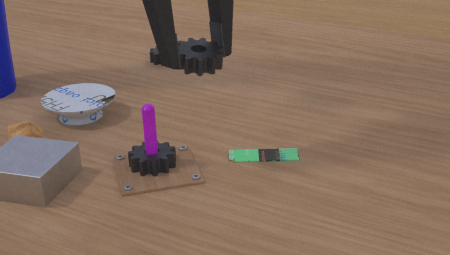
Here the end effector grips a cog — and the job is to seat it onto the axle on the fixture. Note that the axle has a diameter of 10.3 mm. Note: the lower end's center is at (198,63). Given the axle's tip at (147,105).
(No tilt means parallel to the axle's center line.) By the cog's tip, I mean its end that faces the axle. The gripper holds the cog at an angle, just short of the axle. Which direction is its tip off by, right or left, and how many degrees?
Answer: Left, 5 degrees

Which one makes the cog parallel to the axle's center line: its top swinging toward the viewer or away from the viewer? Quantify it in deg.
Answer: 9° away

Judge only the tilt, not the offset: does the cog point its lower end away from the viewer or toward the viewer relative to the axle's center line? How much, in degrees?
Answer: 9° away
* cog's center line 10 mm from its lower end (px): (198,52)
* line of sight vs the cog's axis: 62°
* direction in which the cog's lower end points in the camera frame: [-0.06, 0.83, 0.56]
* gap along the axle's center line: 31.7 mm
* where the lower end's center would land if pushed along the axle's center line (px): (199,101)
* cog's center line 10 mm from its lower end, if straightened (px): (197,51)
